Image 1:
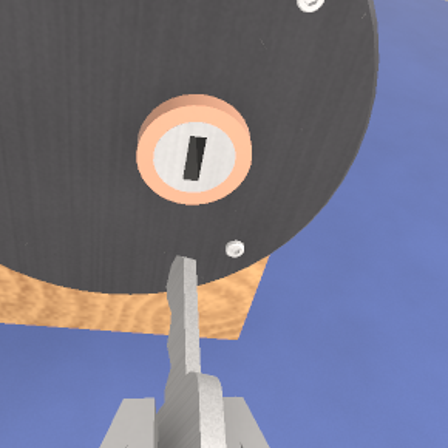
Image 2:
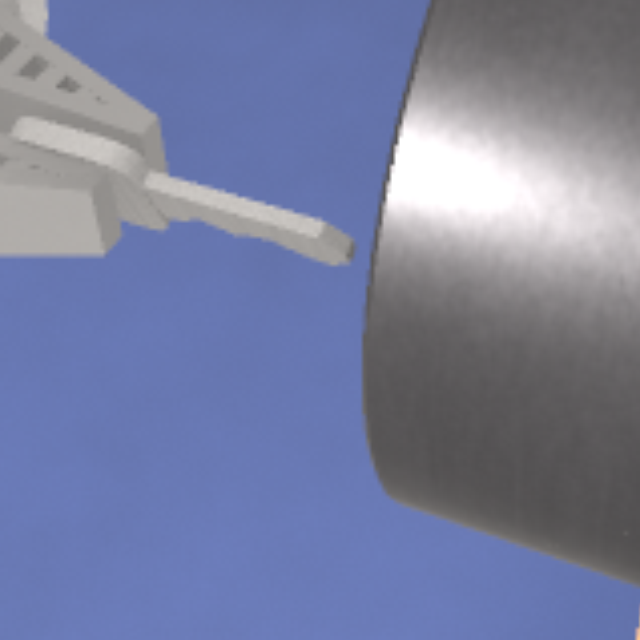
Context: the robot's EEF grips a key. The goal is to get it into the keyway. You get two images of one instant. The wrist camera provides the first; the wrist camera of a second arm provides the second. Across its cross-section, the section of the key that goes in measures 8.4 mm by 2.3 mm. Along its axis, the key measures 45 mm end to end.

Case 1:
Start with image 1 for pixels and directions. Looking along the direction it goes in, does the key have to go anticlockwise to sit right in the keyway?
Yes

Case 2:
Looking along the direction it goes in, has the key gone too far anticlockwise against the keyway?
No

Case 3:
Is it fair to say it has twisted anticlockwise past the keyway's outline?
No

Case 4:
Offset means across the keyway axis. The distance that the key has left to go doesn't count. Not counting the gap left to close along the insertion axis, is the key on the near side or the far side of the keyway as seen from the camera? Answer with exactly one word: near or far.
far

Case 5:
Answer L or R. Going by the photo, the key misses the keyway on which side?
L

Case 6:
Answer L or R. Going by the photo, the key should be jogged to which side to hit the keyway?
R

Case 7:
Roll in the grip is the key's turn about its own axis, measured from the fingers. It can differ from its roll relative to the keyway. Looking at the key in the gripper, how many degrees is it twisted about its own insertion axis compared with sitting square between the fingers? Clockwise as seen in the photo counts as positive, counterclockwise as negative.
23°

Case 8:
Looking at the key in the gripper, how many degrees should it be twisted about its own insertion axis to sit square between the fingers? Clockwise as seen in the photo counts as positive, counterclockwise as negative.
-23°

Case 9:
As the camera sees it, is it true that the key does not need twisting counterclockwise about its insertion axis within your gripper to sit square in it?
No
